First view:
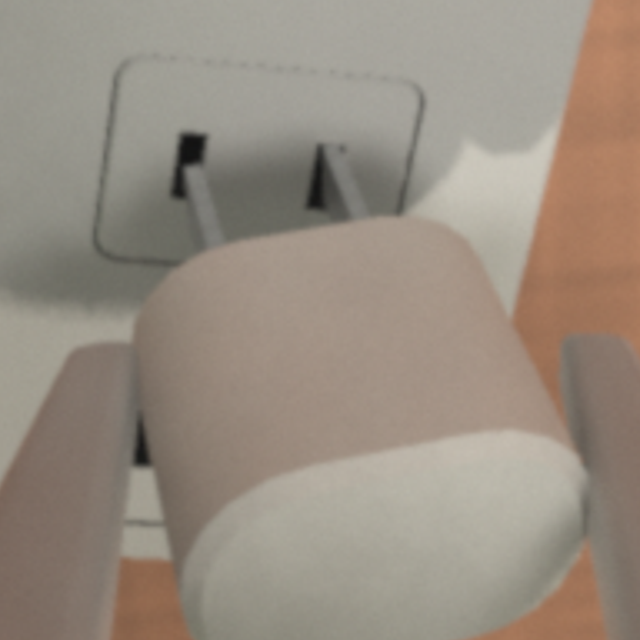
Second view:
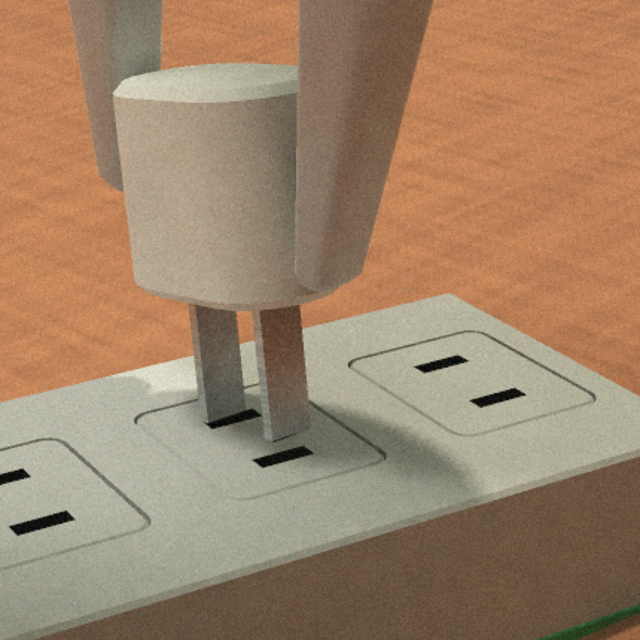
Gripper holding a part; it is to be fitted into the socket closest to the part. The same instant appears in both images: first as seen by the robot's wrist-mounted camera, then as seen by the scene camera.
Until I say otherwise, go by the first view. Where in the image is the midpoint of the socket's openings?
(257, 172)
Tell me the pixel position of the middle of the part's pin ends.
(262, 180)
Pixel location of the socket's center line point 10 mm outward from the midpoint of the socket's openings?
(262, 240)
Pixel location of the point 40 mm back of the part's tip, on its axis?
(380, 521)
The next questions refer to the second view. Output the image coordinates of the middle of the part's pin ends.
(255, 426)
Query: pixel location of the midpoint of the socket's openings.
(257, 437)
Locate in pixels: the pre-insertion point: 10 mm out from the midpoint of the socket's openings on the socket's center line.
(256, 364)
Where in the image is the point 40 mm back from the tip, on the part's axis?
(223, 110)
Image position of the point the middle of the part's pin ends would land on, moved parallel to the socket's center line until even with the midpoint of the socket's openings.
(255, 436)
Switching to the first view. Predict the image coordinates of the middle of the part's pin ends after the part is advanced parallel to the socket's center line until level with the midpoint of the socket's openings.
(261, 172)
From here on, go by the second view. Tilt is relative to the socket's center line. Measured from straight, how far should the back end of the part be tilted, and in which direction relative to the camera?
8°, toward the camera
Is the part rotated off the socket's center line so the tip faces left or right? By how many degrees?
right, 5°
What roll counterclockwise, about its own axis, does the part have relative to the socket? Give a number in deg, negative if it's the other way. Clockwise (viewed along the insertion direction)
10
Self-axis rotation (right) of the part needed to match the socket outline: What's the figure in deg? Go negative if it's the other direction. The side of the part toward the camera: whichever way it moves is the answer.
-10
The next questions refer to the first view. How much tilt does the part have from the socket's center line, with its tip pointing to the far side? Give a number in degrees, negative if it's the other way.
-2
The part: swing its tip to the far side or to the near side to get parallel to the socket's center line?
far side
